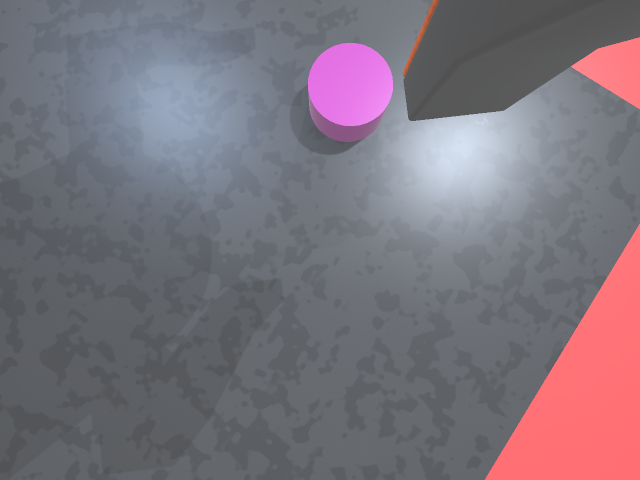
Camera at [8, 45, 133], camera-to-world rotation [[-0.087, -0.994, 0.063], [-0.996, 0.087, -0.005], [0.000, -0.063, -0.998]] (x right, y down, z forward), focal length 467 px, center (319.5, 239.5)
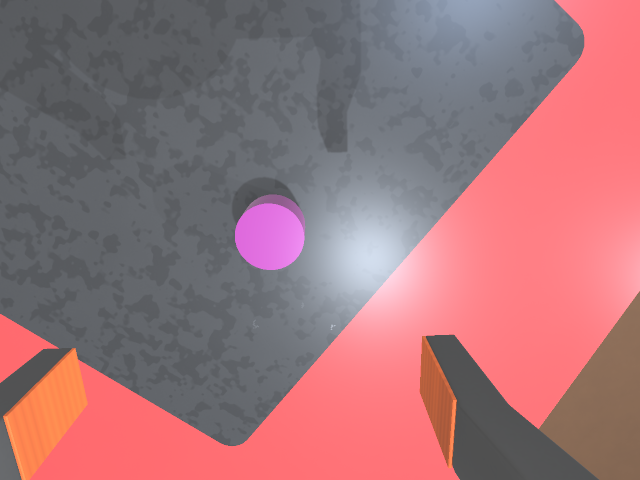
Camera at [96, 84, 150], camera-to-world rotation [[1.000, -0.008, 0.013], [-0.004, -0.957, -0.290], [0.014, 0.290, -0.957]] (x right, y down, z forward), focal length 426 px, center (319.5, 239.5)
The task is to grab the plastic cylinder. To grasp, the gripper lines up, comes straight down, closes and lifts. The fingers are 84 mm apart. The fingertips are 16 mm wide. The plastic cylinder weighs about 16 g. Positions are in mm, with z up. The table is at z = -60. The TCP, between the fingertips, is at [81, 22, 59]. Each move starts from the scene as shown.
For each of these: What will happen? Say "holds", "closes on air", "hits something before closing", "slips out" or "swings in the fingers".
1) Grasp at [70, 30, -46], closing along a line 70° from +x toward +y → holds
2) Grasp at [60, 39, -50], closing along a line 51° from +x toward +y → slips out
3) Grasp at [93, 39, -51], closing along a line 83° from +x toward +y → slips out
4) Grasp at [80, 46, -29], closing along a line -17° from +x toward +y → closes on air
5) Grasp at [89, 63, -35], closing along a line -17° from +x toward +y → closes on air
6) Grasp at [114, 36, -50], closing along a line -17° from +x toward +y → hits something before closing
